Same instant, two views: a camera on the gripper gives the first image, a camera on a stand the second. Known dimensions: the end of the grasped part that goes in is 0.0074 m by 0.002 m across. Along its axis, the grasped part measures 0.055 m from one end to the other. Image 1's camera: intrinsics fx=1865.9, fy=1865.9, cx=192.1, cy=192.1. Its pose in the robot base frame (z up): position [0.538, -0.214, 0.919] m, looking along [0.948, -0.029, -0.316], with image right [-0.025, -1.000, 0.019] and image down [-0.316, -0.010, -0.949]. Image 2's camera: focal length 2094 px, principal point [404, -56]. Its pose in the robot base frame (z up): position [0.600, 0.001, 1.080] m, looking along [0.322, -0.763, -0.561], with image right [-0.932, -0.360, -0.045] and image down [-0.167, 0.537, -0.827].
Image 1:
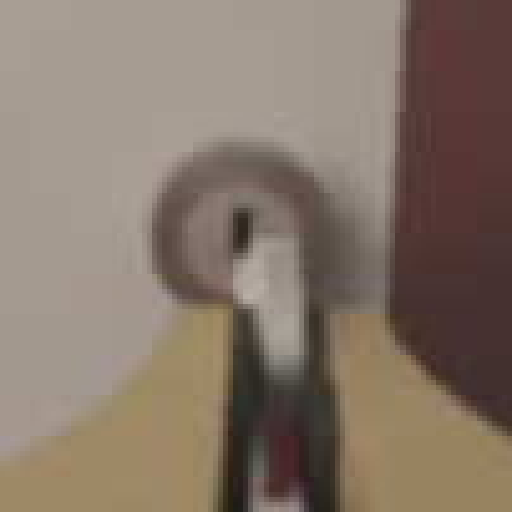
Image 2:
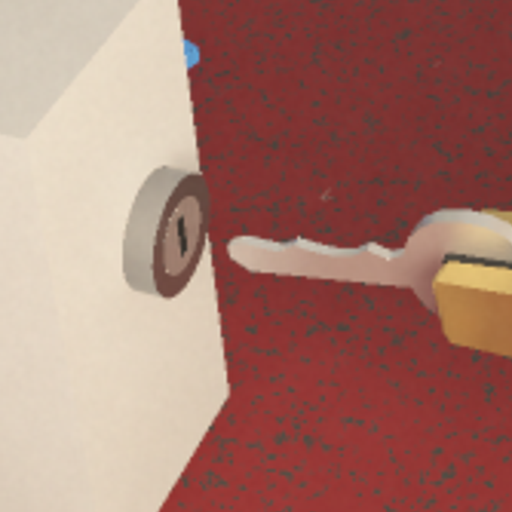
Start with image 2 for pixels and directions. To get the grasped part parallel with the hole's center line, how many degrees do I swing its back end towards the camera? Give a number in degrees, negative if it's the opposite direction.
-6.8
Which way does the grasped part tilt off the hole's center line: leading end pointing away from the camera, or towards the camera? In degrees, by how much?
away, 6.8°
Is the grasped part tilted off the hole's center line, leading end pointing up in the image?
no
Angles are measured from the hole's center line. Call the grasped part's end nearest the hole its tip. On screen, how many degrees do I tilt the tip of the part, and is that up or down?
6.7°, up
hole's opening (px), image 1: [241, 241]
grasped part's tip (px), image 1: [245, 270]
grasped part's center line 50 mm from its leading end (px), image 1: [279, 388]
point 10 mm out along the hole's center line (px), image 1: [246, 272]
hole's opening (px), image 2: [182, 235]
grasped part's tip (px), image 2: [231, 248]
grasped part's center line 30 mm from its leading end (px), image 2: [396, 264]
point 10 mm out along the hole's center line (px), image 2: [236, 248]
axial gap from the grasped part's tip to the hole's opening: 9.1 mm
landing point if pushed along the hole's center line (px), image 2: [182, 236]
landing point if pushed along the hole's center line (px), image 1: [241, 242]
